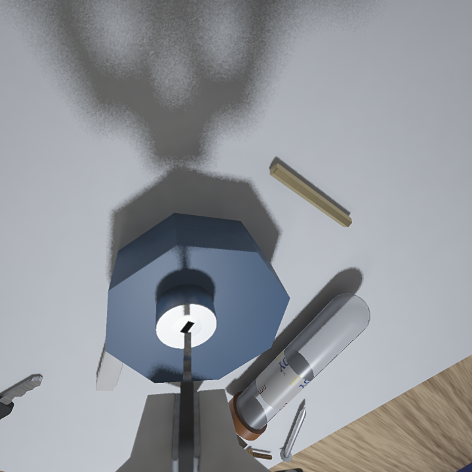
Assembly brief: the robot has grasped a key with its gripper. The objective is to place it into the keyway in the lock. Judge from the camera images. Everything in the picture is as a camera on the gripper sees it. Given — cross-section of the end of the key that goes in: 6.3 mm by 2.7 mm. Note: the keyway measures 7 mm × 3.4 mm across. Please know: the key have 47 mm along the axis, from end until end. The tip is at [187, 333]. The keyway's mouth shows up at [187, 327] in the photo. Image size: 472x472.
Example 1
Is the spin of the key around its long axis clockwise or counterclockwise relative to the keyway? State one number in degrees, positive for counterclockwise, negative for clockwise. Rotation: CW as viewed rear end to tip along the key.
31
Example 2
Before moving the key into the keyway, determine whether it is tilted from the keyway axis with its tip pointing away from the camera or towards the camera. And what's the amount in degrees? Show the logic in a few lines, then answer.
If it were straight, the key would be seen about 47° from end-on
It's seen about 43° from end-on
Its rear end leans 47 - 43 = 4° towards the camera, so its tip points away from the camera
Answer: Away, 4 deg
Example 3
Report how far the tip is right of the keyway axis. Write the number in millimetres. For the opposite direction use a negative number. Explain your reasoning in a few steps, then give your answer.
Tip at [187, 333], keyway at [187, 327]
Gap along the axis ≈ 6.4 mm
Pushed straight in, it lands at [186, 322]
Its miss has a component of 0.1 px left
Scale that way ≈ 2.47 px/mm
Offset = 0.1 / 2.47 = 0.0 mm
Answer: 0.0
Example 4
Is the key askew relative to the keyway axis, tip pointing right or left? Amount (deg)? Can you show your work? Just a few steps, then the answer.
Tip at [187, 333]
30 mm back along its center line: [186, 404]
If it were straight, that would be at [194, 408]
The difference has a component of 7.6 px left
At about 3.38 px/mm, that's 7.6 / 3.38 = 2.2 mm
Its rear end leans asin(2.2 / 30) = 4° that way, so its tip points right
Answer: Right, 4 deg
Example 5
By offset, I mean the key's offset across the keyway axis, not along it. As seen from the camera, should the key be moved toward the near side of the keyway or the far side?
far
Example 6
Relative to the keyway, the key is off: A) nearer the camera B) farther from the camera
A
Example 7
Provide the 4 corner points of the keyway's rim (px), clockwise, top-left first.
[188, 320], [195, 322], [186, 334], [179, 331]
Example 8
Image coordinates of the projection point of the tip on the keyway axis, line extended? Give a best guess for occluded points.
[188, 339]
